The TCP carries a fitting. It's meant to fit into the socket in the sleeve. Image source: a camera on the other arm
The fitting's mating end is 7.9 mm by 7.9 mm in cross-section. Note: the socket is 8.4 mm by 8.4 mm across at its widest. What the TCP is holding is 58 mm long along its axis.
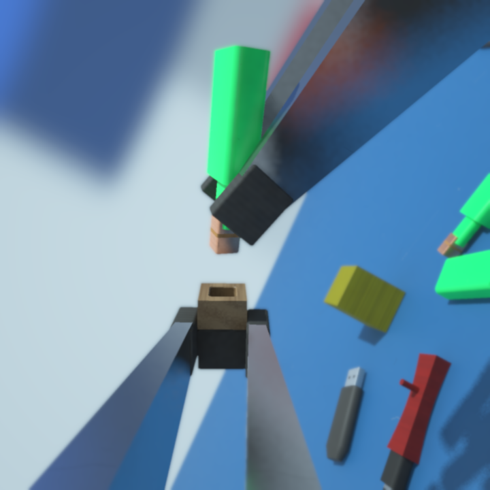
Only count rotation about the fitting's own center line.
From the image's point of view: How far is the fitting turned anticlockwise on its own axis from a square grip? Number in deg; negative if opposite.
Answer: 10

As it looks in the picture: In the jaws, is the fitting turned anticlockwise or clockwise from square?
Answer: Anticlockwise
